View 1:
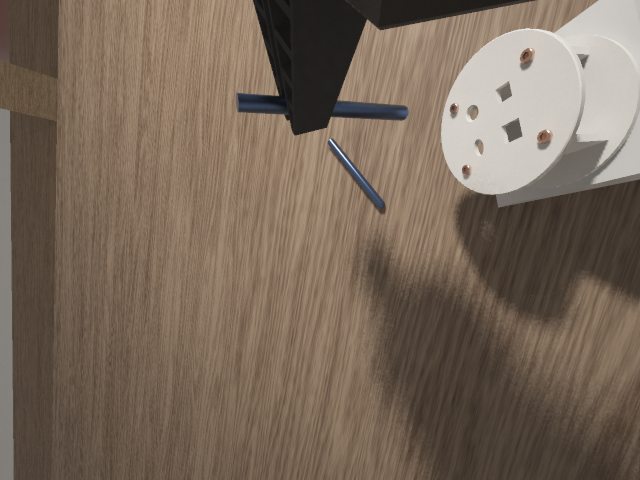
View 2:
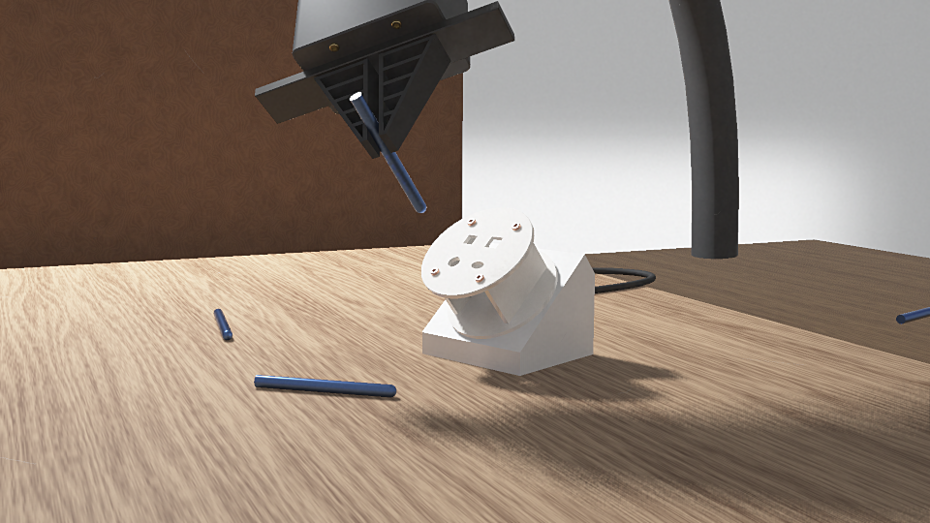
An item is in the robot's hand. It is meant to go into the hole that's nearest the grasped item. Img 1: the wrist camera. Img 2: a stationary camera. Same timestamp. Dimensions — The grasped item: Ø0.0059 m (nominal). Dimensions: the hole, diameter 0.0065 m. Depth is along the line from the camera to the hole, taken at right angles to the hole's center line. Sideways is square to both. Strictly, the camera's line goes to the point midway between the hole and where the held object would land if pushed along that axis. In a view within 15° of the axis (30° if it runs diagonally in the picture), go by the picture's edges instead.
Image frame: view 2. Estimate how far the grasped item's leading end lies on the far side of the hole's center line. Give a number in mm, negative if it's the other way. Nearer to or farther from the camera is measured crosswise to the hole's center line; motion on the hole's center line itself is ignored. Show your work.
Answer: View 2: tip at (423, 211), hole at (454, 261)
View 1: tip at (407, 113), hole at (471, 113)
Let g be the gap along the axis, d the offset away from view 2's camera, and s the offset to the right in view 2
s ≈ 0.3 mm
In view 2 it looks 28.9 mm out along the axis: 0.82 g + 0.58 d = 28.9
In view 1 it looks -0.5 mm across the axis (down is positive): -0.99 d + 0.12 s = -0.5
Solving: g = 34.9 mm, d = 0.5 mm
=> 0.5
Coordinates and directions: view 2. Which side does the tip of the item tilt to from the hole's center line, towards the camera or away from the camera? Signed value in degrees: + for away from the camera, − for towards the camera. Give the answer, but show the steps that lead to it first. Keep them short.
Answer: If it were straight, the item would be seen about 58° from end-on
It's seen about 62° from end-on
Its rear end leans 62 - 58 = 4° away from the camera, so its tip points towards the camera
=> -4
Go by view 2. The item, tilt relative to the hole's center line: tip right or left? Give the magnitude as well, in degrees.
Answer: 2° left
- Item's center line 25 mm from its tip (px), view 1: (354, 110)
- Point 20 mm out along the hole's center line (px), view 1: (436, 114)
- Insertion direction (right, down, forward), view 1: [0.94, -0.15, 0.31]
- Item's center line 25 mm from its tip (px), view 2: (399, 171)
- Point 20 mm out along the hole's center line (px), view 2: (436, 234)
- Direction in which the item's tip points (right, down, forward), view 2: [0.42, 0.74, 0.53]
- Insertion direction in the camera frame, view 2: [0.43, 0.69, 0.58]
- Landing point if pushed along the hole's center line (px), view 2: (454, 261)
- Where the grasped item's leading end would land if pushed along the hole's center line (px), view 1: (472, 112)
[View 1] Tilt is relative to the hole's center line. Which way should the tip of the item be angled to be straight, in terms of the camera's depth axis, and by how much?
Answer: Toward the camera, 2°
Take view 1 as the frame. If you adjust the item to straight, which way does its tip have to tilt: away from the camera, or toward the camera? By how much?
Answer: Toward the camera, 2 degrees
